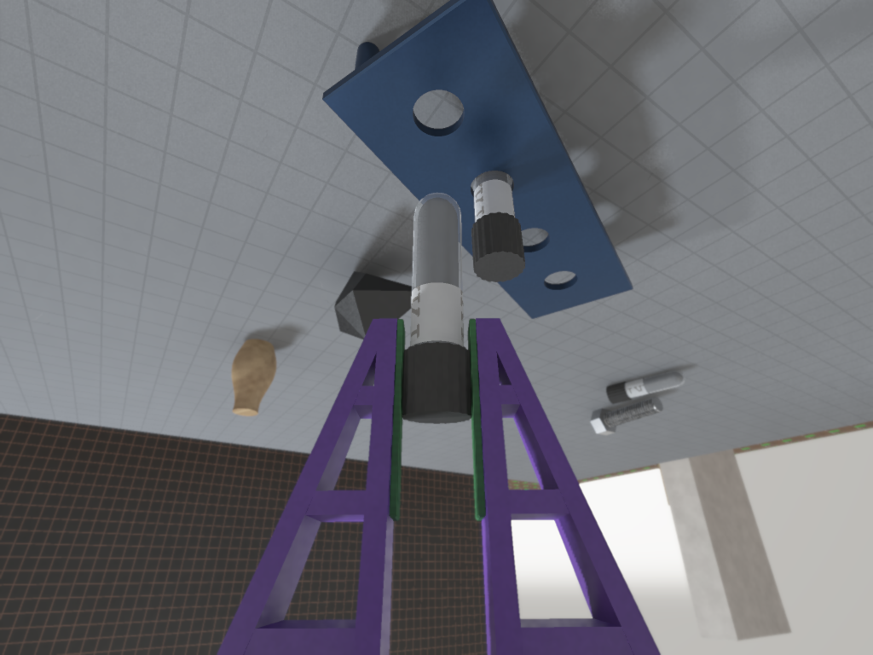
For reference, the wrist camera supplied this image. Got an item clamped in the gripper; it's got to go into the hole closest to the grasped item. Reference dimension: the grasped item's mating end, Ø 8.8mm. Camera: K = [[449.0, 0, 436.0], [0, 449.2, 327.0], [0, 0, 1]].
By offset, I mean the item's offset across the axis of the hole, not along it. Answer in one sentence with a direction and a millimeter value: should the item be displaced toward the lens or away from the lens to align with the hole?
It should be displaced 5 mm toward the lens.
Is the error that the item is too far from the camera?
Yes
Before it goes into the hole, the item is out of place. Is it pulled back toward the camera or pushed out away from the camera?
Pushed out
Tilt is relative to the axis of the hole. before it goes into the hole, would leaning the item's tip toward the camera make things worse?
yes
